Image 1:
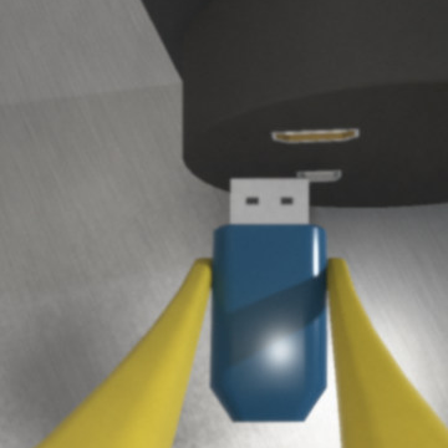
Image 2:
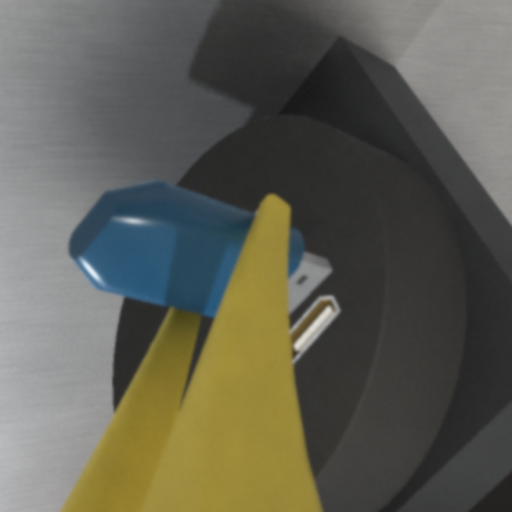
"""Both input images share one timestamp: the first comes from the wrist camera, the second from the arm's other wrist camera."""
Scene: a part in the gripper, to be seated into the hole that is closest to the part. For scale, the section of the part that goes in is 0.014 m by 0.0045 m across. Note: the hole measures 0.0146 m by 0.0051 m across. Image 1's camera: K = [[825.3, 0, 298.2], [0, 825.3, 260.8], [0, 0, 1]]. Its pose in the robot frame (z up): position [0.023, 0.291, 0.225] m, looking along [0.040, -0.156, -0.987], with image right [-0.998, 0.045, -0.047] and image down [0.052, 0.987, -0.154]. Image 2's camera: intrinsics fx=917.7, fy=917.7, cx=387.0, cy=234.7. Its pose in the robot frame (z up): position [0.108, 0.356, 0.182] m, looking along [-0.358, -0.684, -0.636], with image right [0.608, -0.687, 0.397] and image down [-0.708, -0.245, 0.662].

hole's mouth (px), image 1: (315, 136)
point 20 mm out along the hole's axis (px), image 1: (318, 243)
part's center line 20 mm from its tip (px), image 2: (216, 261)
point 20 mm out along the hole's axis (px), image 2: (224, 305)
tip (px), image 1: (270, 181)
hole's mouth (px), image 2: (309, 327)
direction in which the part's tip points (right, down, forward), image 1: [0.00, -0.98, 0.20]
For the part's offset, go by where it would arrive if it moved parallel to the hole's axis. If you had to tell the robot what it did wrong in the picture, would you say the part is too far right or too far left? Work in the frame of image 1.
I'd say it's too far left.
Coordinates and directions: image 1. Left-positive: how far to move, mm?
-9 mm
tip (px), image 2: (303, 286)
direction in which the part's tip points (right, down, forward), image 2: [0.64, 0.25, 0.72]
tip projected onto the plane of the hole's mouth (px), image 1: (269, 137)
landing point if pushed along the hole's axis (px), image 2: (336, 296)
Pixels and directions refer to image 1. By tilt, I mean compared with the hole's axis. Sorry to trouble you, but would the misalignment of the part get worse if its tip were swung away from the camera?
Yes
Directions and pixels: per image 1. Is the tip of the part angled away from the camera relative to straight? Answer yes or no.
yes
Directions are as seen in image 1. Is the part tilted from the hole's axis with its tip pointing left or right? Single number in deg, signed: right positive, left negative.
1
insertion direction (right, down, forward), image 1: [-0.03, -0.99, 0.16]
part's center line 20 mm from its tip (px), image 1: (269, 289)
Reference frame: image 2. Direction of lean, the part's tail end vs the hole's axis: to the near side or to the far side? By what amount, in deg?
3° to the near side
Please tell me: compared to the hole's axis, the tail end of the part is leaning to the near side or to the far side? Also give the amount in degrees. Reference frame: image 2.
3° to the near side
